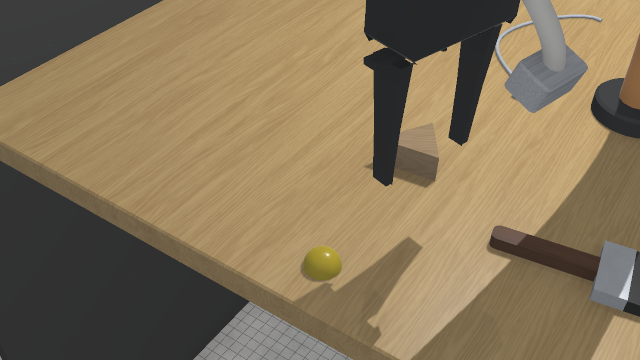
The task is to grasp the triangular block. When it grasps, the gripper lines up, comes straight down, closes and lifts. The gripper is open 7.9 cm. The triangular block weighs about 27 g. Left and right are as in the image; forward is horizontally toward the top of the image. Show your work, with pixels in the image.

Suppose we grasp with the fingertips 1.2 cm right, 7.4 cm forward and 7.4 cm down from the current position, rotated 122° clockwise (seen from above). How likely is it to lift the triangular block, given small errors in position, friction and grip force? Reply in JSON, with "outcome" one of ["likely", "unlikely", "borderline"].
Open fingertips: (406, 146) and (426, 199)
Their height above the table: 0.9 cm
Way in: a finger hits the triangular block at (402, 131).
Answer: {"outcome": "unlikely"}
